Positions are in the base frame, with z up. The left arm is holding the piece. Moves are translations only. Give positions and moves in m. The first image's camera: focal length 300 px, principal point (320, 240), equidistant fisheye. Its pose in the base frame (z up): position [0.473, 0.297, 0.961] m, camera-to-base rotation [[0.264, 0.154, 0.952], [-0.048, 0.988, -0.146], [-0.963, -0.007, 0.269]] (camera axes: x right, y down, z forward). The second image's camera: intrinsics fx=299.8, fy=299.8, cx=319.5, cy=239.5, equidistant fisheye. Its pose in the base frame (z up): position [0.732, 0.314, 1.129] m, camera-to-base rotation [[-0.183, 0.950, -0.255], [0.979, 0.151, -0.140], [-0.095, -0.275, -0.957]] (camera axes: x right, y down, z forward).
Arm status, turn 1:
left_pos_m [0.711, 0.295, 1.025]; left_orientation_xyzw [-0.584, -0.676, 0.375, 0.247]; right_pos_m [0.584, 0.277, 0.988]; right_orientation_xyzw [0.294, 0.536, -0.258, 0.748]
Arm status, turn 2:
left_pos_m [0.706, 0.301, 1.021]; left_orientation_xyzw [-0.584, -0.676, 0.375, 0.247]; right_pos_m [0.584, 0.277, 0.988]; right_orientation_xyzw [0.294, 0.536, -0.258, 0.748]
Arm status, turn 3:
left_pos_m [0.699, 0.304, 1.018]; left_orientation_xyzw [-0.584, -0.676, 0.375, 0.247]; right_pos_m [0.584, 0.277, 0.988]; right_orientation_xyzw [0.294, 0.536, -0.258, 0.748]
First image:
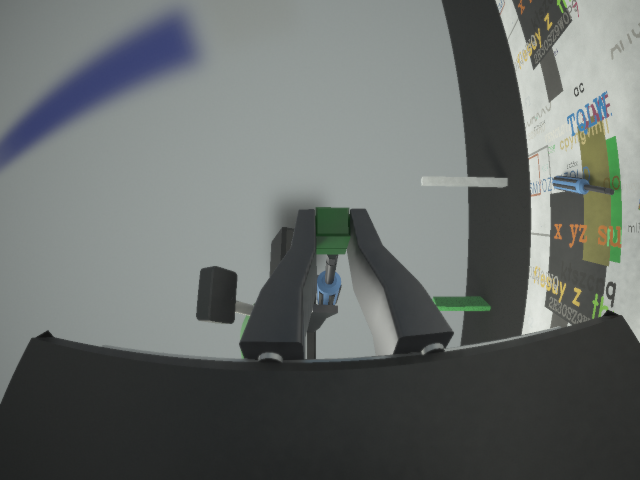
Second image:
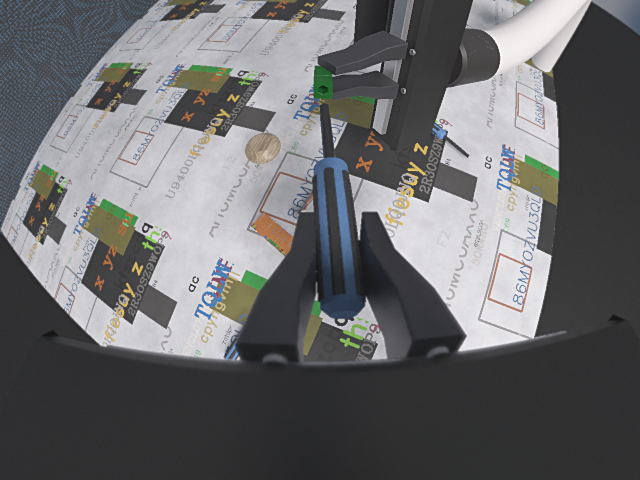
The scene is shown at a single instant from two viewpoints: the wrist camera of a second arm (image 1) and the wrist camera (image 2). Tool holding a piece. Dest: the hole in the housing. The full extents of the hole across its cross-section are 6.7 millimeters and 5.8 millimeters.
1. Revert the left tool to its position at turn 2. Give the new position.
[0.706, 0.301, 1.021]
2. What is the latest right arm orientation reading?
[0.294, 0.536, -0.258, 0.748]
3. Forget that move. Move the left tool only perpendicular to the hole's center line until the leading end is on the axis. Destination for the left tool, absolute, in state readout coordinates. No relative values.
[0.699, 0.303, 1.020]
